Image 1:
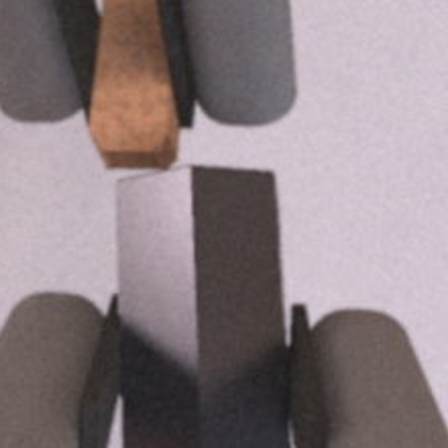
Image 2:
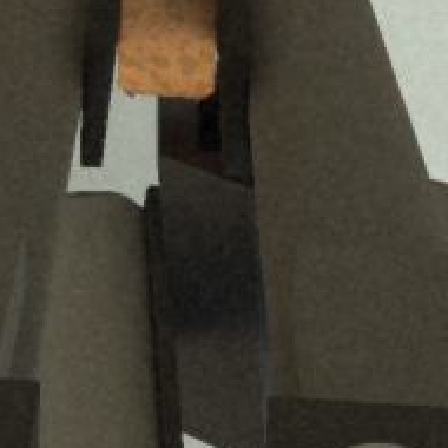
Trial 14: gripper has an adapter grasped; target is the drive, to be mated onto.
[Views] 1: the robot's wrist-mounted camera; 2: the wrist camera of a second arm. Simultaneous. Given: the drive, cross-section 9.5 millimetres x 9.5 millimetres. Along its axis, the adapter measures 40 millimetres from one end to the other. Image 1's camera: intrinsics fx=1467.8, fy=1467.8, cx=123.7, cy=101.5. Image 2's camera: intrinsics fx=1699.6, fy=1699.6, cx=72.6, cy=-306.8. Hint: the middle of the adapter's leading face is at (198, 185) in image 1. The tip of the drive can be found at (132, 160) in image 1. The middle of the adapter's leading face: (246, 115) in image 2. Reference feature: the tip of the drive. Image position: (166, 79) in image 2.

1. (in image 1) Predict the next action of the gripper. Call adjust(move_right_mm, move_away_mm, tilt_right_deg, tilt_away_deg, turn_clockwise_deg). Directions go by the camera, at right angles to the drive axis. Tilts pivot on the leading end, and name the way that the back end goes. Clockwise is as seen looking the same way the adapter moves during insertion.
adjust(-7.9, 2.1, -6, -7, -2)
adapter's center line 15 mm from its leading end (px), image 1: (204, 314)
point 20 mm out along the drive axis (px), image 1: (118, 324)
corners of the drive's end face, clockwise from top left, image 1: (94, 147), (160, 148), (169, 173), (106, 171)
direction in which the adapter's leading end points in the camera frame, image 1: [-0.03, -0.96, 0.29]
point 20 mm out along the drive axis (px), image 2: (159, 242)
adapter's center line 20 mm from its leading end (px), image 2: (253, 259)
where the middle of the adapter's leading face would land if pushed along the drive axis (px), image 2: (247, 87)
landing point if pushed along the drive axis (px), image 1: (200, 159)
